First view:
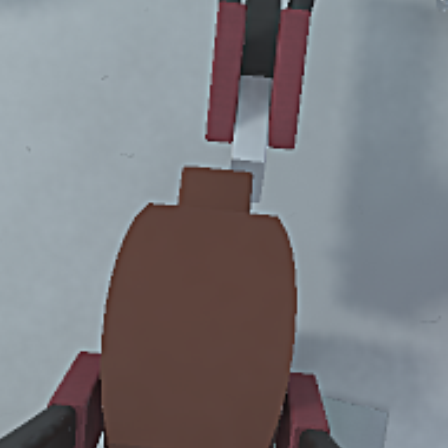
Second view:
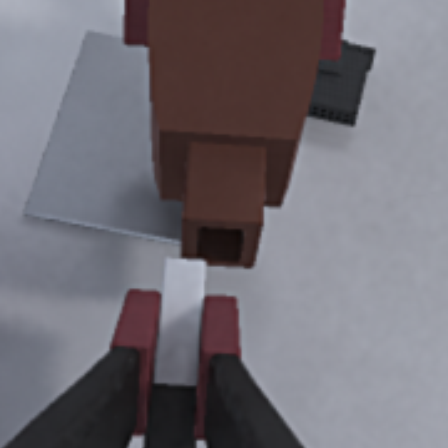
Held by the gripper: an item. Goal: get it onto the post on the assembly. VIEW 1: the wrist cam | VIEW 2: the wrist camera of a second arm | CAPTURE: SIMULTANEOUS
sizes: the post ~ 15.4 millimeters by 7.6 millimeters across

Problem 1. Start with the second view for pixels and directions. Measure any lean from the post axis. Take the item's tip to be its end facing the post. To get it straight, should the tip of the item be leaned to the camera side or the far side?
Lean it 9° to the camera side.

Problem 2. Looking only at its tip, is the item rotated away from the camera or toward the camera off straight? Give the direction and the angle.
Away from the camera, 9°

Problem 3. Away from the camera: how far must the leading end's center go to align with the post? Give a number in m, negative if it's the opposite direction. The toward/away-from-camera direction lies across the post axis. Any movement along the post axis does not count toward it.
0.001

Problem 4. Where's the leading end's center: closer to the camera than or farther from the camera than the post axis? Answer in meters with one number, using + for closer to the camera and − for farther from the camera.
0.001

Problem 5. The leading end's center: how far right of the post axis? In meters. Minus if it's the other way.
0.006
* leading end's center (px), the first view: (215, 205)
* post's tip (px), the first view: (245, 181)
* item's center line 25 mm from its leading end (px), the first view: (205, 293)
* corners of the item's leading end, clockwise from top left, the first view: (182, 164), (253, 171), (244, 243), (179, 236)
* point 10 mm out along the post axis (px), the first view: (242, 218)
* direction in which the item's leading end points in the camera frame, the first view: [0.07, -0.77, 0.64]
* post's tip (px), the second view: (184, 280)
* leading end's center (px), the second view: (219, 245)
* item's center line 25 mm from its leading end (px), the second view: (226, 131)
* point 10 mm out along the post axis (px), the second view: (187, 235)
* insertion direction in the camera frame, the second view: [-0.05, 0.84, -0.54]
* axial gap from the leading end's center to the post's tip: 0.008 m
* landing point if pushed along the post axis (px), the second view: (217, 280)
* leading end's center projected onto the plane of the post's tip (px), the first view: (218, 177)

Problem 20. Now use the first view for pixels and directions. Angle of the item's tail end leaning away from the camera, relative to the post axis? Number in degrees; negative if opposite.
-9

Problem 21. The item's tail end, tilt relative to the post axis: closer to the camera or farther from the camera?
closer
